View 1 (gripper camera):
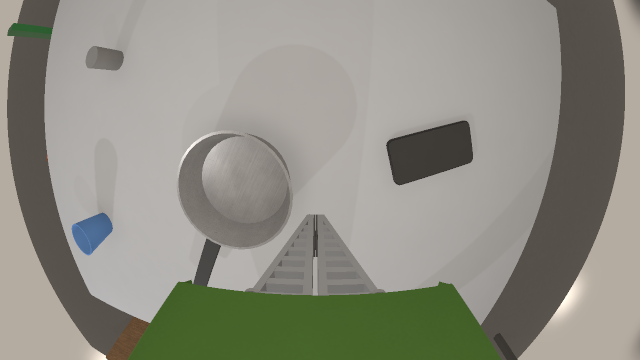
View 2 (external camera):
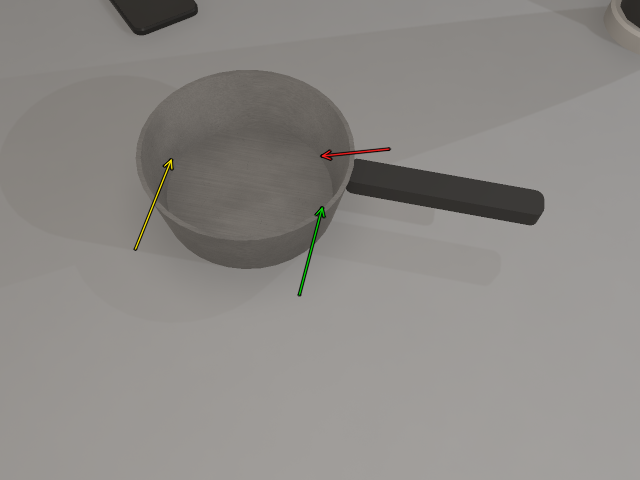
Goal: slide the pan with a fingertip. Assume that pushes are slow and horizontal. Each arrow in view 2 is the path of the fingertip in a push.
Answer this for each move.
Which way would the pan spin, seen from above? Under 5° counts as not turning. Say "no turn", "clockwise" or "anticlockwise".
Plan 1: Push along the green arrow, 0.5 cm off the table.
anticlockwise
